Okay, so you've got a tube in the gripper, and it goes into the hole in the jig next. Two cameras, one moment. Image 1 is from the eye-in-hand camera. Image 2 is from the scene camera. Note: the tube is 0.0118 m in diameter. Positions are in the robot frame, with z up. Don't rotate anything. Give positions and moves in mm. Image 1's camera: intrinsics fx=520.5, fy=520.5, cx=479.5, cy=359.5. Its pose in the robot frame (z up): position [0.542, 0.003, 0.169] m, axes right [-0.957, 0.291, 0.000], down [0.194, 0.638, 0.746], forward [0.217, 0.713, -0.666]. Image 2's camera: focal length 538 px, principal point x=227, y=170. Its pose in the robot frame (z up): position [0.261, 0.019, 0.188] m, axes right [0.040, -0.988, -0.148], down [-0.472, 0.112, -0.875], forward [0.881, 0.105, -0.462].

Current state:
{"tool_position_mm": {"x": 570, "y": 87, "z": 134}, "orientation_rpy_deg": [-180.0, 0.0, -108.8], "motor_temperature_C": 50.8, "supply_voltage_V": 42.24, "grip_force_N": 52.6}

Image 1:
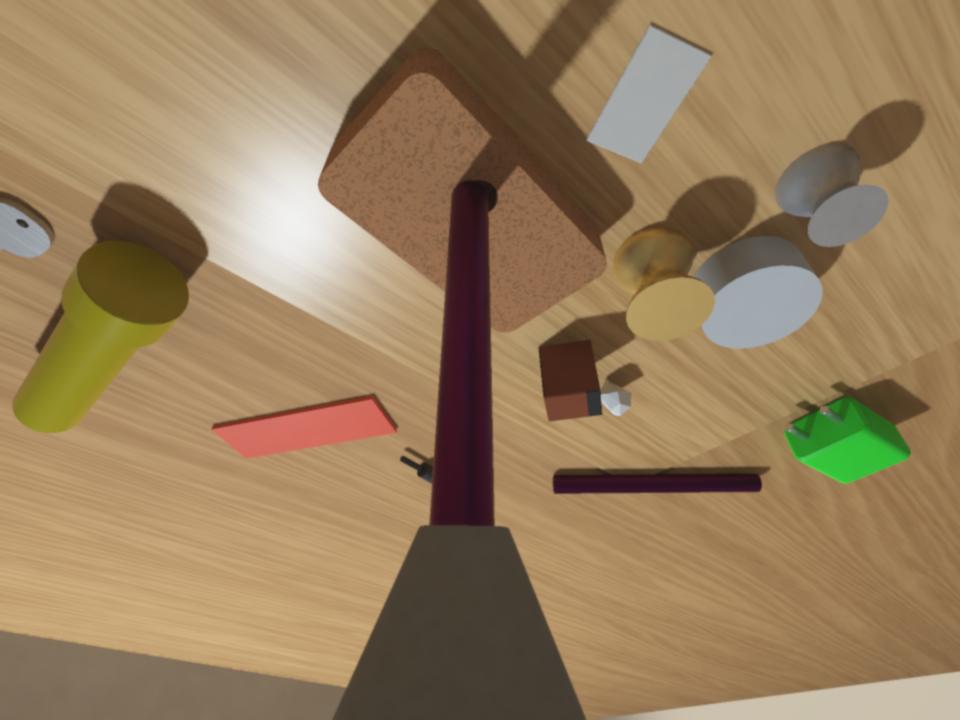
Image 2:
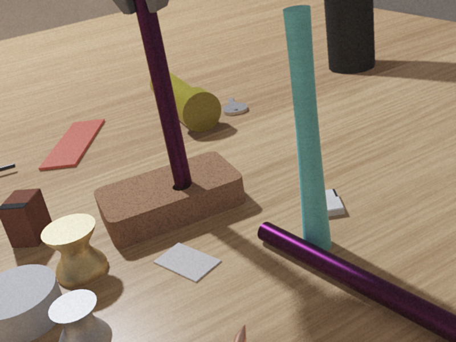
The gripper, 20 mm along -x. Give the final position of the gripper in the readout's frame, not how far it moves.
{"x": 550, "y": 87, "z": 134}
